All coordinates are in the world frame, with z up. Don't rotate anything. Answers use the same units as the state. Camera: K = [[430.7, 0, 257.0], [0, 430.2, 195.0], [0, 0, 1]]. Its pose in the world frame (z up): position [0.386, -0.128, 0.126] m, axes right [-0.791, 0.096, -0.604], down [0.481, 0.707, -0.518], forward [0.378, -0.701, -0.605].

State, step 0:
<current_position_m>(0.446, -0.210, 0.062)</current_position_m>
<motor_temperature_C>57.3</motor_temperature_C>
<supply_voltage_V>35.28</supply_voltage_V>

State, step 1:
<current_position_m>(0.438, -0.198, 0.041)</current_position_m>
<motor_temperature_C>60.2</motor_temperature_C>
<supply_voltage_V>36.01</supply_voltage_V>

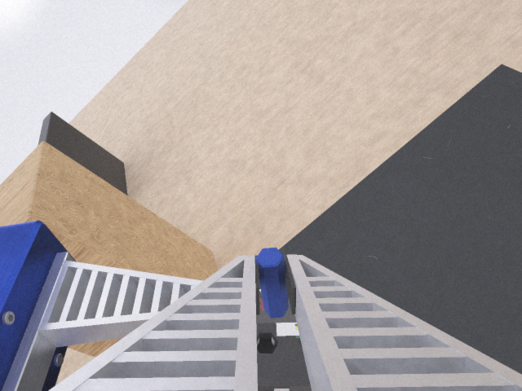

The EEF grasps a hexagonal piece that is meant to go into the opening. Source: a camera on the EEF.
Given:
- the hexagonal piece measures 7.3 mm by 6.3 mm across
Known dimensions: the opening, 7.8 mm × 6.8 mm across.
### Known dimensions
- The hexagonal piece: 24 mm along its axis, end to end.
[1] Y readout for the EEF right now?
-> -0.198
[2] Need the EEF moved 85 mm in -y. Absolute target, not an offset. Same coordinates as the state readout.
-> (0.438, -0.283, 0.041)
